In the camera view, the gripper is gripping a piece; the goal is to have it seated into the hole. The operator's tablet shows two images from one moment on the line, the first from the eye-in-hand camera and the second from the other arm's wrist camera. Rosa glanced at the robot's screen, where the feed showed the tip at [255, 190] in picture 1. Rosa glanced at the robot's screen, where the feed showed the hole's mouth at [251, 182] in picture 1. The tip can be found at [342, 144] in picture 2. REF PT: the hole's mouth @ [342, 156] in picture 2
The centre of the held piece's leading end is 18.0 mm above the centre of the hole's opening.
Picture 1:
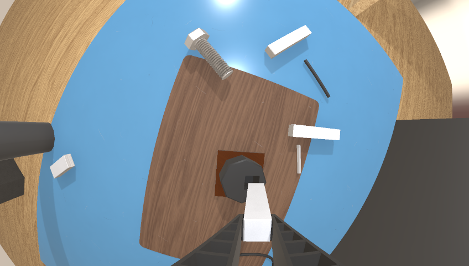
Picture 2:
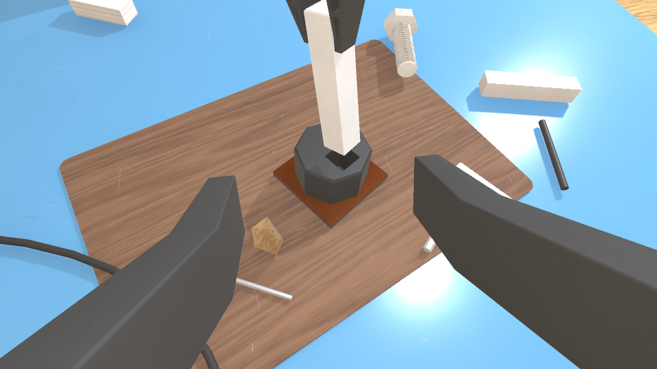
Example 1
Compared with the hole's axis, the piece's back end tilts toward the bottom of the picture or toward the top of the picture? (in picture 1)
up

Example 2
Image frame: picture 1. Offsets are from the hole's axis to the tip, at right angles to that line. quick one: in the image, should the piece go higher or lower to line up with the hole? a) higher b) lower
a

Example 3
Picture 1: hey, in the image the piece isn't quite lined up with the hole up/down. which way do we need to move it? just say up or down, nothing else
up

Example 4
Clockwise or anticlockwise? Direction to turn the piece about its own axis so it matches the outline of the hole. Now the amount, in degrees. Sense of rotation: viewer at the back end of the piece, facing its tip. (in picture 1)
clockwise, 5 degrees

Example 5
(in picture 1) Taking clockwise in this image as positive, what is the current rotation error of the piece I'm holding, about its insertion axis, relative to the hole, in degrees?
-5°

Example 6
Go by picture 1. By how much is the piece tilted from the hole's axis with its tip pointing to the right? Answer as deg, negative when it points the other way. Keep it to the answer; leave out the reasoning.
+14

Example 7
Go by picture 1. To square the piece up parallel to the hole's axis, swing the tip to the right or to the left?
left
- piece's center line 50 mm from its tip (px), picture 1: [256, 207]
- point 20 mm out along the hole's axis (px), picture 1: [255, 188]
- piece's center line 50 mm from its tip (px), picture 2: [335, 80]
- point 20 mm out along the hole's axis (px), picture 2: [344, 139]
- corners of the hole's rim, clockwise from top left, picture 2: [324, 156], [342, 142], [360, 157], [342, 171]
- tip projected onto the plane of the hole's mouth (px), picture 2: [340, 159]
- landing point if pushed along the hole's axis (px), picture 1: [252, 185]

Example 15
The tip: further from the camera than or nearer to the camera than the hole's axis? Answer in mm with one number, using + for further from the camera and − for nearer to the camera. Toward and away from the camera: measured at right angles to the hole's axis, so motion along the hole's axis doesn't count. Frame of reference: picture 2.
-3.1

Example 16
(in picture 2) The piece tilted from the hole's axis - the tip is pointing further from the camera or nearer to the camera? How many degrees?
nearer, 10 degrees

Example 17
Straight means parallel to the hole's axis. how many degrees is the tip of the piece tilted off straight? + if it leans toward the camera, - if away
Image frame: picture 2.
+10°
